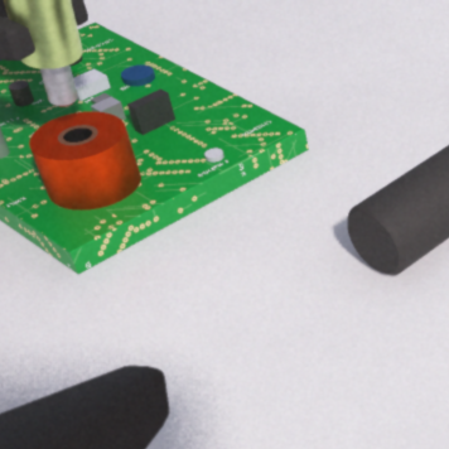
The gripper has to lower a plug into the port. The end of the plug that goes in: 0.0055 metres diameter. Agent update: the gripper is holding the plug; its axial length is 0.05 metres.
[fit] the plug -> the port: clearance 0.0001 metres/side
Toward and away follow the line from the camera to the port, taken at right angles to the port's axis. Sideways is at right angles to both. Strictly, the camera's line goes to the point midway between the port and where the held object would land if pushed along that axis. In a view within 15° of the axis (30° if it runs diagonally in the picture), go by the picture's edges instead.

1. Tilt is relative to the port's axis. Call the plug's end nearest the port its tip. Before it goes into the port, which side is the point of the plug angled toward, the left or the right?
It's angled toward the left.

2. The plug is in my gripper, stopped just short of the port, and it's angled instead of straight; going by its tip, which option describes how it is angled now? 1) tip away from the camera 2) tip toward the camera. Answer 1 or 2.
1

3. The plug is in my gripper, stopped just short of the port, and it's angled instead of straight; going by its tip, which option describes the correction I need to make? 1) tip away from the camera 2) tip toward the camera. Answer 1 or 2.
2

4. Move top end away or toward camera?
away
